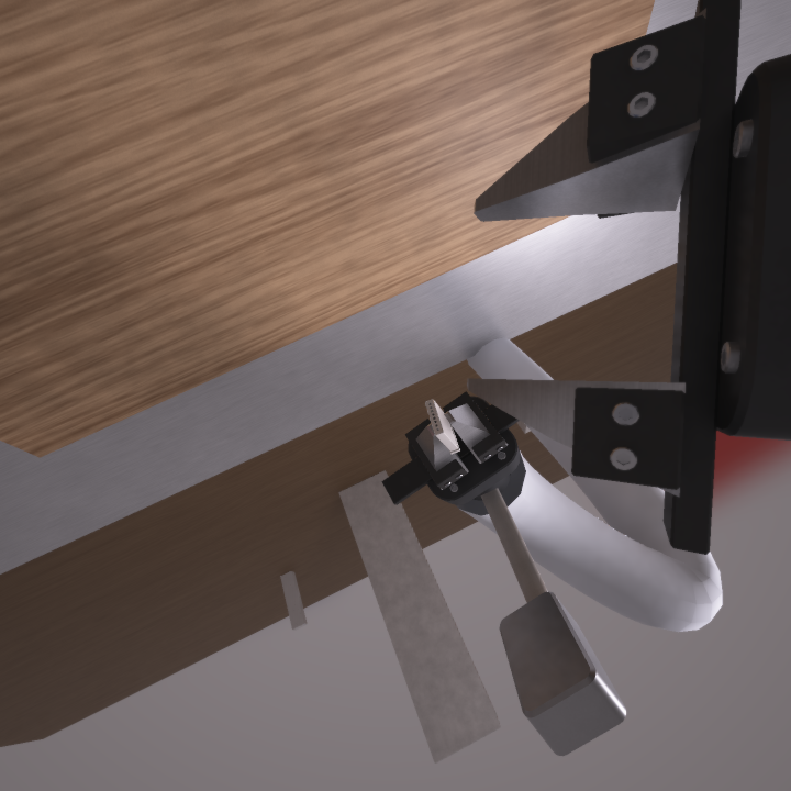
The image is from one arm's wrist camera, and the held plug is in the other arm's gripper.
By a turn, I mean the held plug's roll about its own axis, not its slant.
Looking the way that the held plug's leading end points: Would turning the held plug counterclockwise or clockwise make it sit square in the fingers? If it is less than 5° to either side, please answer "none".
clockwise

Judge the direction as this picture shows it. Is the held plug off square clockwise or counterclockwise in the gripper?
clockwise
